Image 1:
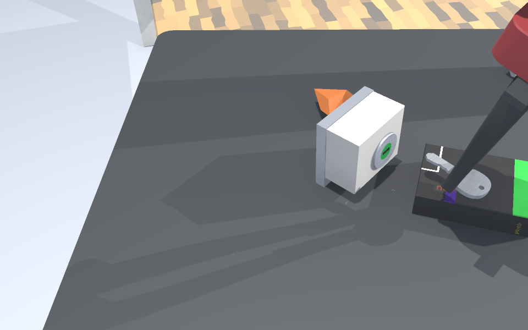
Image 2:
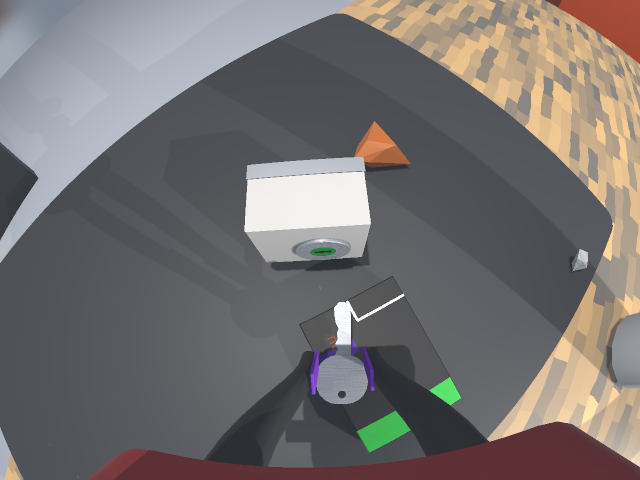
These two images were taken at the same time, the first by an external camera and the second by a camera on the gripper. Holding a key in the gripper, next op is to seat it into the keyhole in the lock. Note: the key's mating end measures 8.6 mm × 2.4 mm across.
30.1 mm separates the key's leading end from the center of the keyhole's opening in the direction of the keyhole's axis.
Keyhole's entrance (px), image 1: (386, 151)
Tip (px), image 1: (426, 154)
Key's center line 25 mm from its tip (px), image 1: (454, 172)
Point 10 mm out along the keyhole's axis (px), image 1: (396, 156)
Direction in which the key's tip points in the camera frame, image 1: [-0.69, -0.53, 0.48]
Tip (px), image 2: (341, 302)
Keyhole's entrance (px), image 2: (323, 251)
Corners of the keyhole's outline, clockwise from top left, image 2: (314, 251), (331, 250), (331, 252), (314, 253)
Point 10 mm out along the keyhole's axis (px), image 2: (324, 269)
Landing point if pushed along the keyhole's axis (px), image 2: (337, 246)
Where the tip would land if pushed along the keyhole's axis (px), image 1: (392, 138)

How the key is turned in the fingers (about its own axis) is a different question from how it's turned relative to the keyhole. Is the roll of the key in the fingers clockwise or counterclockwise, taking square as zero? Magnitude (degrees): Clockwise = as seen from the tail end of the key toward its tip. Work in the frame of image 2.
Can't tell exactly from this view: somewhere between 10.0 deg clockwise and 18.0 deg counterclockwise. I'd look again from closer, or from another side.

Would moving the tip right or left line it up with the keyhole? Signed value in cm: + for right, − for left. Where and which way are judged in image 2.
-0.82

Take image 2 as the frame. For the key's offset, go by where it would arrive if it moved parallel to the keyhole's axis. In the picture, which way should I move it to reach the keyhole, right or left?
left

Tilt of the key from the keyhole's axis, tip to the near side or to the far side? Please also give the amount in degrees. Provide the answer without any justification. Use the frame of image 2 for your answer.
4.7 deg to the near side

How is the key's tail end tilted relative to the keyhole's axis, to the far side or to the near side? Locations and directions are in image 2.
Far side

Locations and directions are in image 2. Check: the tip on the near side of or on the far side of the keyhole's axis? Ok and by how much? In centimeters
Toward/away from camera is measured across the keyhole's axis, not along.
0.80 cm to the near side

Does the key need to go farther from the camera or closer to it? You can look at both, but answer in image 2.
Farther from the camera, by 8.0 mm.

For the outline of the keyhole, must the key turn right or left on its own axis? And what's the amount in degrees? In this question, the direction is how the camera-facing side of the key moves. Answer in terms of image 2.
Hard to tell from this view: probably between 7.0 deg left and 21.0 deg right. A closer look or another angle would help.

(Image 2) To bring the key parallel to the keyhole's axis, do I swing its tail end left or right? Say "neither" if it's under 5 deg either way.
neither

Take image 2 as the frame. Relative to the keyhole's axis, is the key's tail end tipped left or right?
Left

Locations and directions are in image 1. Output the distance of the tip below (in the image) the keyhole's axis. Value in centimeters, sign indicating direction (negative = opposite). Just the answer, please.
-1.15
